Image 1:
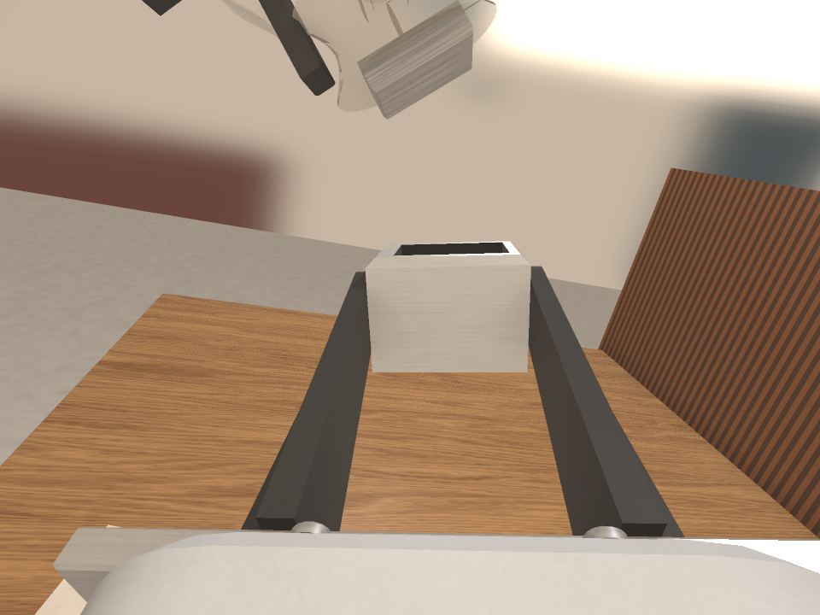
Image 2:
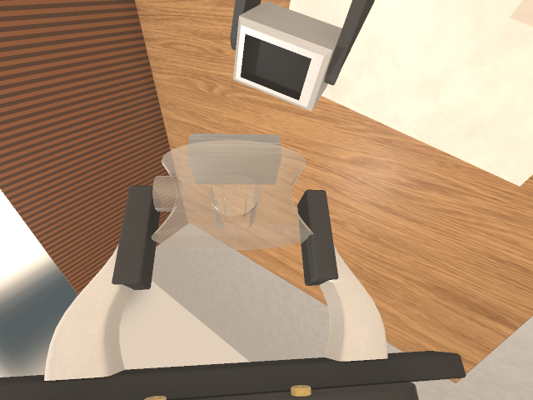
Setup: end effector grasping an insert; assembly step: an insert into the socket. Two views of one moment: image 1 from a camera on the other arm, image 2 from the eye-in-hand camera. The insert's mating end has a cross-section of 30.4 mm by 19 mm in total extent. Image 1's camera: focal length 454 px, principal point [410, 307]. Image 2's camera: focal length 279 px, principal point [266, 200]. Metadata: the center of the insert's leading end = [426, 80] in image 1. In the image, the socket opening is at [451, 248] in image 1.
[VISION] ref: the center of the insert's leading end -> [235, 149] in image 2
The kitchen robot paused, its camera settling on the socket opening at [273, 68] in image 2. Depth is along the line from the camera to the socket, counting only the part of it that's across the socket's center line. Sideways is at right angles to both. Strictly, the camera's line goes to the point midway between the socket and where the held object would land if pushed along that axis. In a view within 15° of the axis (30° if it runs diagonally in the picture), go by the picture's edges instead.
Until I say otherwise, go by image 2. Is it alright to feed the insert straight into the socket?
No. Tilt the insert's tail end 32° left, pivoting on its leading end. Turn it 3° clockwise, as seen from its tail end. Move the insert 10.7 mm left and 6.9 mm to the near side. Then slide it straight in.
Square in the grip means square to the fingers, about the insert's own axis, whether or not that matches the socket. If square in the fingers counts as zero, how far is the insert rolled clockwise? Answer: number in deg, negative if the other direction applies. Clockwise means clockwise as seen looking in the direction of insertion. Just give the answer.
-3
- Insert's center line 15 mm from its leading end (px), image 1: [401, 34]
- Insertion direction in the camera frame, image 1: [0.04, 0.96, 0.28]
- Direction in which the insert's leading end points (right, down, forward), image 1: [0.47, 0.88, -0.04]
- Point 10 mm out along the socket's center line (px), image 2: [264, 77]
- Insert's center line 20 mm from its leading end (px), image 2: [235, 198]
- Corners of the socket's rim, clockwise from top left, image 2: [245, 33], [311, 58], [299, 100], [240, 77]
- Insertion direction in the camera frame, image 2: [0.39, -0.66, 0.64]
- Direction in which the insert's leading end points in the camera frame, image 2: [-0.04, -0.91, 0.42]
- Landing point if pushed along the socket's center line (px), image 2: [280, 96]
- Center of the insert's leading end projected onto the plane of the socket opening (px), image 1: [431, 243]
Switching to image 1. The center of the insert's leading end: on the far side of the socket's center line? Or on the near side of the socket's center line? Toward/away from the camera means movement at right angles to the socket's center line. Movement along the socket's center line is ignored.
Far side
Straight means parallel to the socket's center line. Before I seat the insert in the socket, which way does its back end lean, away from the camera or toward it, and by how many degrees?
Away from the camera, by 17 degrees.
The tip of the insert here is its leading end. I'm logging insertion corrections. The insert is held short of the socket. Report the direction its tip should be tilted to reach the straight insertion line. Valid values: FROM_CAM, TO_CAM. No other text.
FROM_CAM
